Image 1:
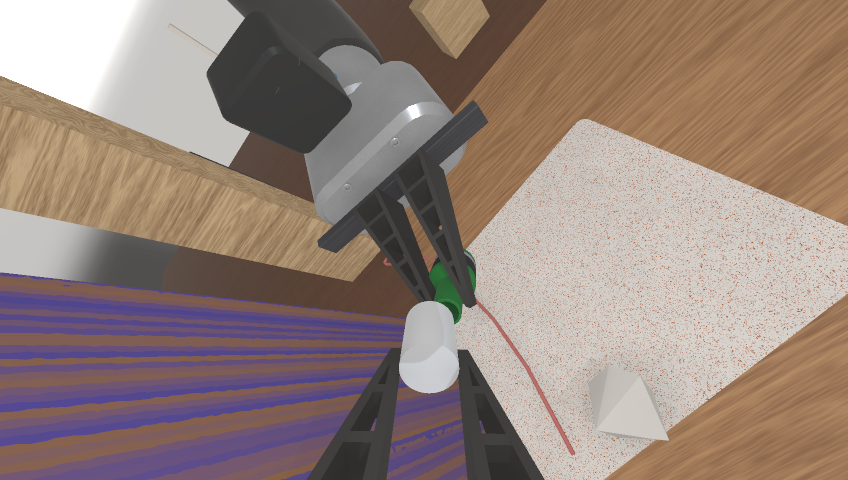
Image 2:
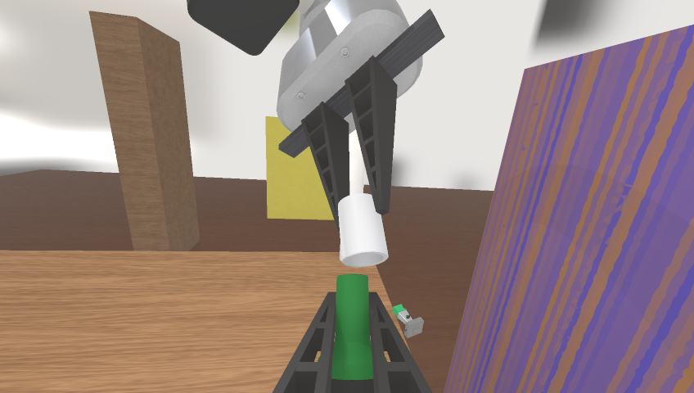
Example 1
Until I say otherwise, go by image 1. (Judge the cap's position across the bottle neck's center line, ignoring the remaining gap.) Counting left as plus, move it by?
-5.0 mm
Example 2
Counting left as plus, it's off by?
5.0 mm
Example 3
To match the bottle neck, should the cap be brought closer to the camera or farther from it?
Closer
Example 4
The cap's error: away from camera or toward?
Away from the camera.
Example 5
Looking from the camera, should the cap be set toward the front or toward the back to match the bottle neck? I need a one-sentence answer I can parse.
It should be set toward the front.
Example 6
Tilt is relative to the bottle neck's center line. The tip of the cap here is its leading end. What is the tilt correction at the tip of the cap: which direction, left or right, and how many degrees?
Right, 8°
